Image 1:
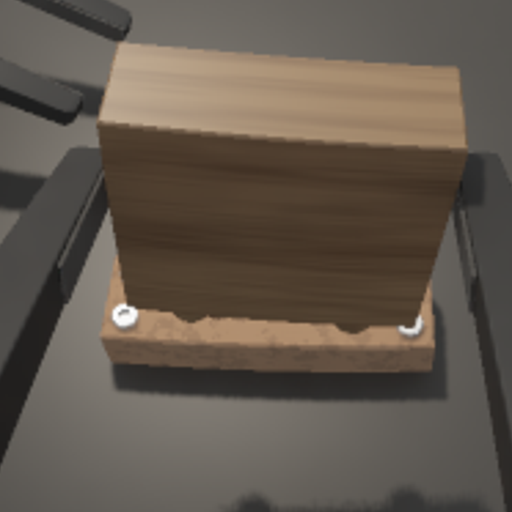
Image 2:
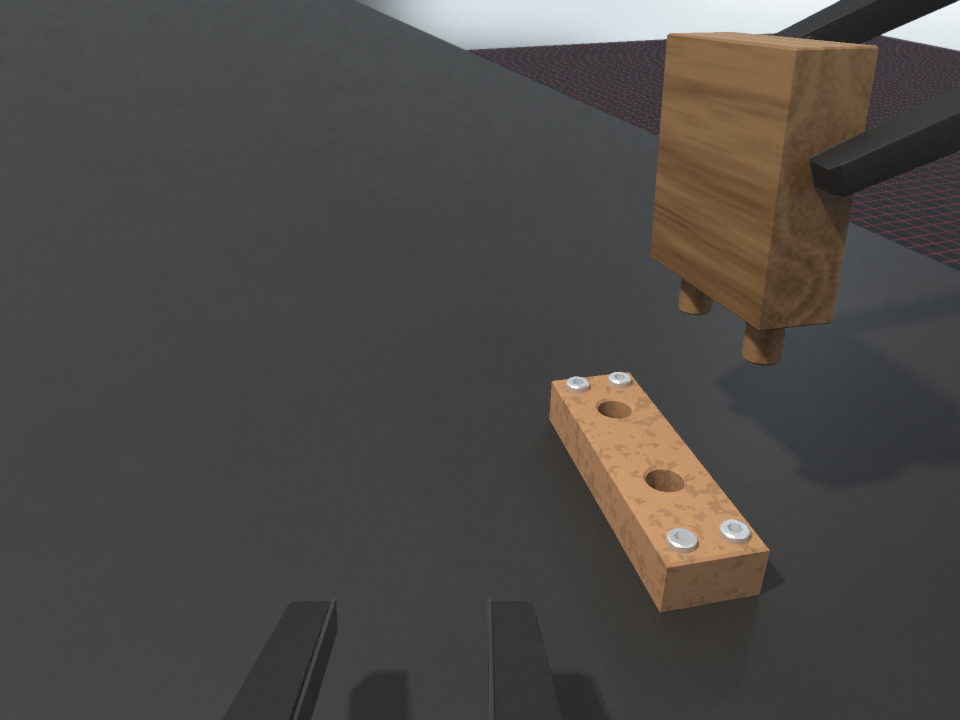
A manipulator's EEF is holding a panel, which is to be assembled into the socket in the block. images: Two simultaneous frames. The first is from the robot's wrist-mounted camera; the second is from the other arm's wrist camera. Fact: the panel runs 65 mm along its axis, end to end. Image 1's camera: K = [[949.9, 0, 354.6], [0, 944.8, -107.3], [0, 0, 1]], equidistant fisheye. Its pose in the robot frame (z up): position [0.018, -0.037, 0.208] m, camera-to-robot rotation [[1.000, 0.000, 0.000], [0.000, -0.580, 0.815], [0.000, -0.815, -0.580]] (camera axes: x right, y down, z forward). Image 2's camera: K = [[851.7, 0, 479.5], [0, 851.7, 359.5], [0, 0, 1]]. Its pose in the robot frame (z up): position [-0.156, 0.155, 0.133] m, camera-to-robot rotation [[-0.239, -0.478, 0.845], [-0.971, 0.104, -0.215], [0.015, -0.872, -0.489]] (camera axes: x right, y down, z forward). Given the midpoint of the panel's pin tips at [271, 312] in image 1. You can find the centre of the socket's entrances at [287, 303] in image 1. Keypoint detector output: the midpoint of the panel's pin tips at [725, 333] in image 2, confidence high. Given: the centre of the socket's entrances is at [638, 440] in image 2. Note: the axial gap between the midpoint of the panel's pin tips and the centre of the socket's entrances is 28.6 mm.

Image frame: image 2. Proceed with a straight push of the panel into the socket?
Not yet. Tilt the panel's rear end 2.7° right and 4.8° toward the camera, pivoting on its tip. Move the panel 16 mm left and 8 mm toward the camera. Then guide it straight in.
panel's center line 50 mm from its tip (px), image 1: [281, 158]
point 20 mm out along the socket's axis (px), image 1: [282, 258]
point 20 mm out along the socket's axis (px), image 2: [647, 370]
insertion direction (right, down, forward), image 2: [-0.02, 0.87, 0.49]
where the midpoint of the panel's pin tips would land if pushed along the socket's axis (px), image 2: [707, 433]
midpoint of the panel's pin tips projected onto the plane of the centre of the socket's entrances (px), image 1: [280, 373]
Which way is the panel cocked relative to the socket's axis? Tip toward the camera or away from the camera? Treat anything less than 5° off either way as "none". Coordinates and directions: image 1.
none
